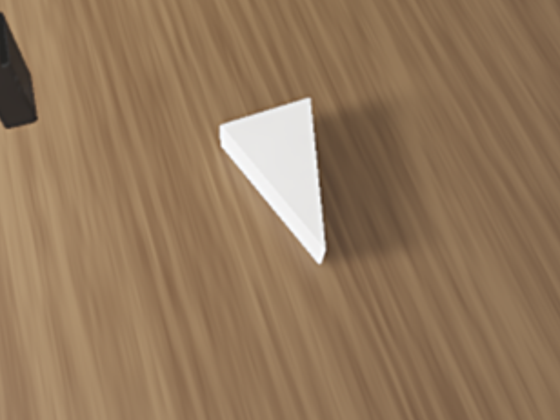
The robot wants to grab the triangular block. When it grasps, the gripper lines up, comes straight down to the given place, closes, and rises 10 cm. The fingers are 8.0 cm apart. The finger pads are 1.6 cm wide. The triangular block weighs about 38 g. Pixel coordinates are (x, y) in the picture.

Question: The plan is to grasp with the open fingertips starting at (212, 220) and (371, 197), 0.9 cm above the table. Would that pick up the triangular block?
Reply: Yes.
